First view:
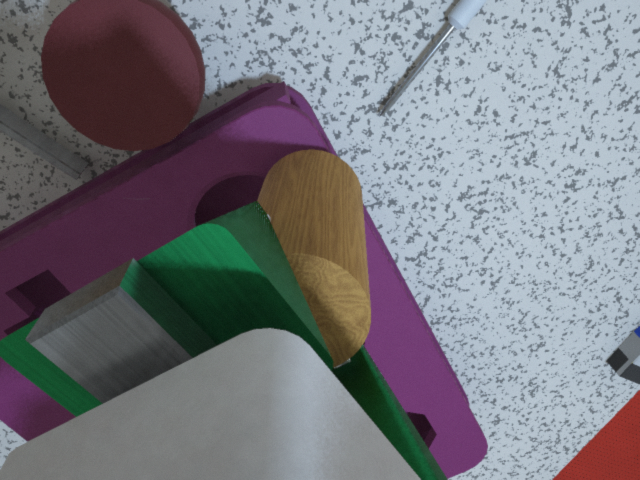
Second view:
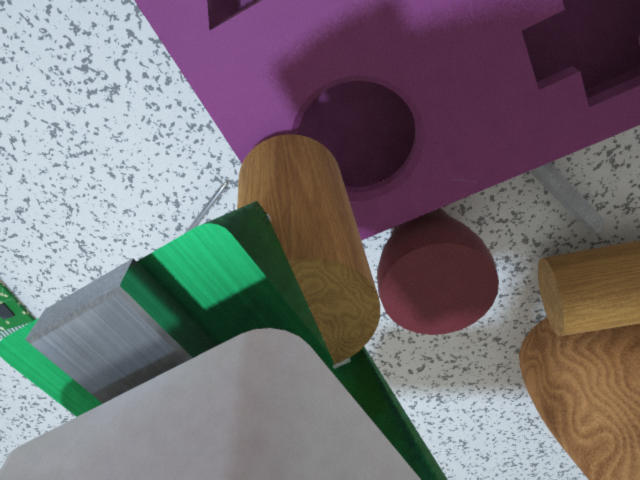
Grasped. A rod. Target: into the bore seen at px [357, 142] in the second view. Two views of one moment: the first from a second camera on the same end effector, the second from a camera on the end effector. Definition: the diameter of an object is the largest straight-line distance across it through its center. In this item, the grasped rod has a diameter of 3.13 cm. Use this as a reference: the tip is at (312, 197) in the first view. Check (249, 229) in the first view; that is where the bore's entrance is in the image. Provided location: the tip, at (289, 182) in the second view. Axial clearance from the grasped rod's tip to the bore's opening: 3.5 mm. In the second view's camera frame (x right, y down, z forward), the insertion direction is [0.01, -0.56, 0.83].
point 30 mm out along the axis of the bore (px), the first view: (246, 278)
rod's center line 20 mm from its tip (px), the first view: (308, 226)
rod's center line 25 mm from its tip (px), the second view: (295, 225)
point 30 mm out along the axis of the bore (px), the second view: (361, 190)
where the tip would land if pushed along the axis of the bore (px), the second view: (290, 177)
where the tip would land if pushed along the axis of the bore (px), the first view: (311, 193)
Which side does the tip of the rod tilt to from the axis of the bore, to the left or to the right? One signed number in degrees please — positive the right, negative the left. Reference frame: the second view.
-7
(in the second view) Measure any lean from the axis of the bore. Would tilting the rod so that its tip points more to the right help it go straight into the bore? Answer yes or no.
yes
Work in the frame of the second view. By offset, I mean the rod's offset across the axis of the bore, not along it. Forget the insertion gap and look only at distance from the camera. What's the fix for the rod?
Move it toward the camera.
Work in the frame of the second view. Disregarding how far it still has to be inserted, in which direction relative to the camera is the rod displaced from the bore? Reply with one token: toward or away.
away
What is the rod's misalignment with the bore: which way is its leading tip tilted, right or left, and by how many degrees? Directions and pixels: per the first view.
Right, 7 degrees
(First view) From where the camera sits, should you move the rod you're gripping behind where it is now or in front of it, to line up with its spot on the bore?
Behind
